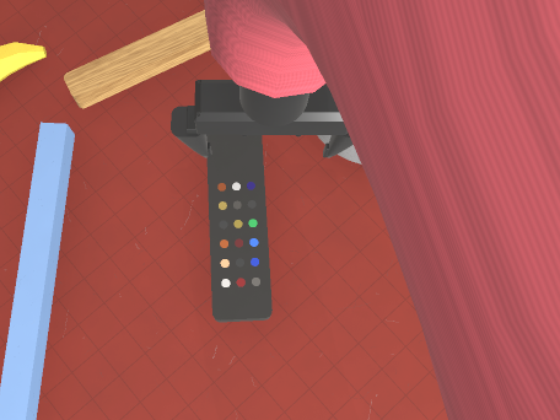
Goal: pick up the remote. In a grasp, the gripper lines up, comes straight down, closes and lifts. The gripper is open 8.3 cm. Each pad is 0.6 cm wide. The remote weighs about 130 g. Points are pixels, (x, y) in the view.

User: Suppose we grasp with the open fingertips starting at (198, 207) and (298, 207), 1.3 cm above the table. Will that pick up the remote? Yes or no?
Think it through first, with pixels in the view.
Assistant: Way in: clear.
The fingers overlap it by 0.6 cm from their tips.
Width at the pads: 4.7 cm
Once gripped, the pads press on it head-on.
Weight: about 130 g
Center of mass: (237, 212), 0.4 cm horizontally from the middle of where it's gripped
The pads can hold that.
Answer: Yes
